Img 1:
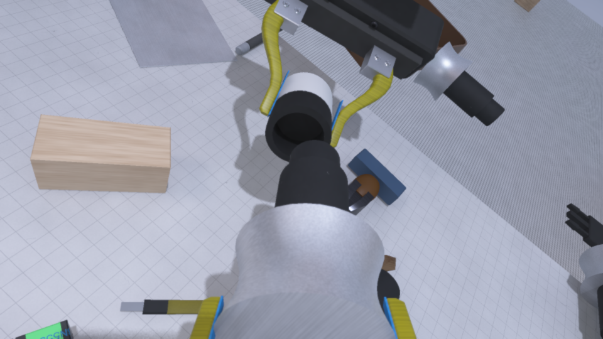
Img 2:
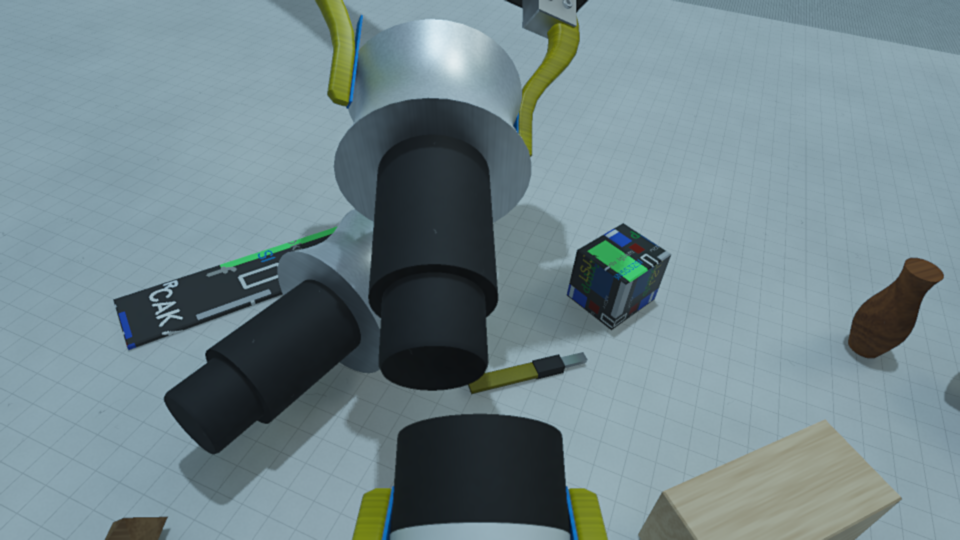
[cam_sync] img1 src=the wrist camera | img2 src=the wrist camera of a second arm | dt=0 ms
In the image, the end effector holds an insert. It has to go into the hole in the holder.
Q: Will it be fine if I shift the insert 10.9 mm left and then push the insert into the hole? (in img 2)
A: Not yet. That move goes the wrong way. Swing the insert's back end 2.4 degrees right and 3.3 degrees to the near side, pivoting on its leading end. Move the insert 10.9 mm right. Then slide it straight in.
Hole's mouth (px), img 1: (298, 136)
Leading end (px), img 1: (314, 159)
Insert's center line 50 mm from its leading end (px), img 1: (310, 232)
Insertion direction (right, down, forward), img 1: [0.08, -0.57, 0.82]
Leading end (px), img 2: (433, 369)
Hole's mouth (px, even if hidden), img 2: (479, 439)
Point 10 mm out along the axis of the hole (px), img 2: (479, 396)
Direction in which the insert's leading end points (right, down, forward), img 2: [0.04, 0.82, -0.56]
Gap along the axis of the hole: 16.1 mm
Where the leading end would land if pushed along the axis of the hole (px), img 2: (430, 438)
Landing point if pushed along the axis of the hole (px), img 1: (316, 143)

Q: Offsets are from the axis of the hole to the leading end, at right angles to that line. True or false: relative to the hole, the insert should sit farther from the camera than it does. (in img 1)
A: False

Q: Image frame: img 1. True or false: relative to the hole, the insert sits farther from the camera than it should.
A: True
